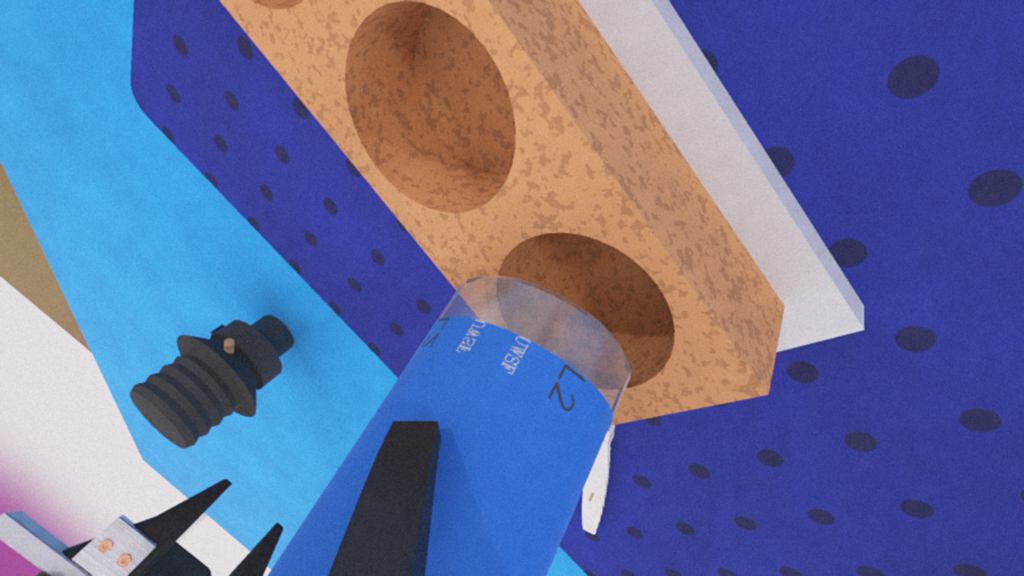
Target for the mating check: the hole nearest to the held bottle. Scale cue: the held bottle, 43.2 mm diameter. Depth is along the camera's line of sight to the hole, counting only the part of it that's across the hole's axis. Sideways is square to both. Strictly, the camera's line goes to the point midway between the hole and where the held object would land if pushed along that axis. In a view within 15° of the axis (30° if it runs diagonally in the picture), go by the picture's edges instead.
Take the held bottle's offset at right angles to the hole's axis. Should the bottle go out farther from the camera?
No
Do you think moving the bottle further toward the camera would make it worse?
No
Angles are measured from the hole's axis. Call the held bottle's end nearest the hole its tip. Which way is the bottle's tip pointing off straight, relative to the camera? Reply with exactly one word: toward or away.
toward
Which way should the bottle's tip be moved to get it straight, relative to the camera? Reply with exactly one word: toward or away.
away
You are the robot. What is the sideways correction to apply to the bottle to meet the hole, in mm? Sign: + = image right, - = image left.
+4.7 mm
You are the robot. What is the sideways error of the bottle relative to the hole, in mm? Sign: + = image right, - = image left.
-4.7 mm
